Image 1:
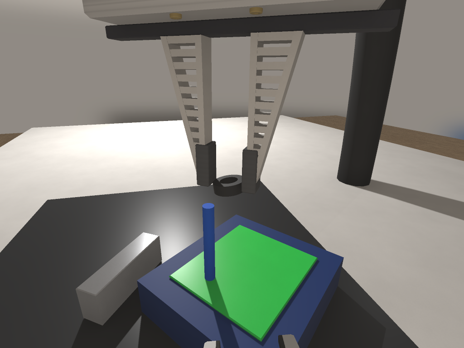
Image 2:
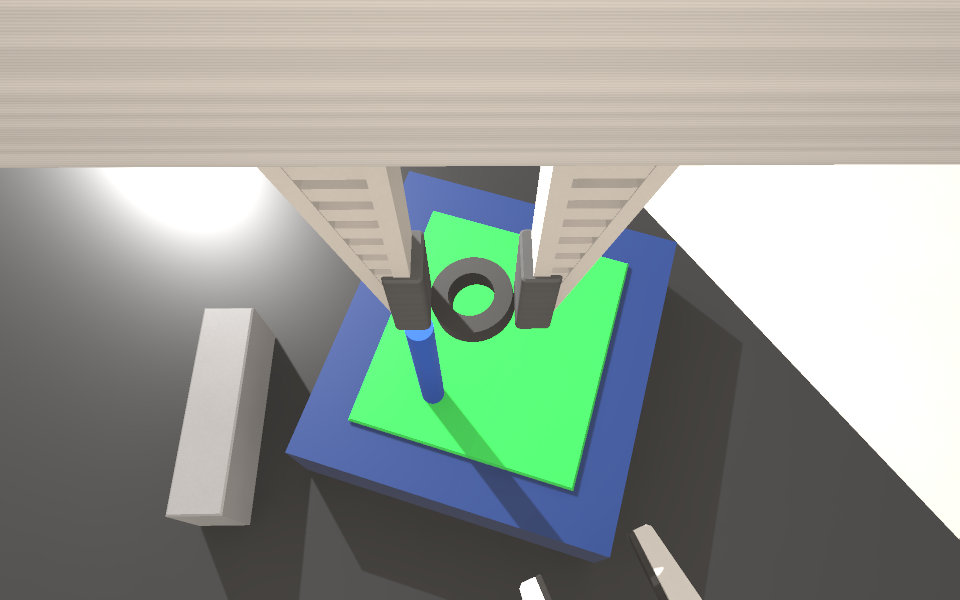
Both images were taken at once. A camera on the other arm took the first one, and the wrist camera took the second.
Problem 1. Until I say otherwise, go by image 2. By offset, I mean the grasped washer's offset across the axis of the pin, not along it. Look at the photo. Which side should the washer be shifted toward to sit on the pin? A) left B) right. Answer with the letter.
A
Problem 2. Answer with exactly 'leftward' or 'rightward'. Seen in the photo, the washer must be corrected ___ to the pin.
leftward
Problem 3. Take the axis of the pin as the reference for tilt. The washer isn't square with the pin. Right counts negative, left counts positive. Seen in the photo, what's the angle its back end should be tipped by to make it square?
-9°
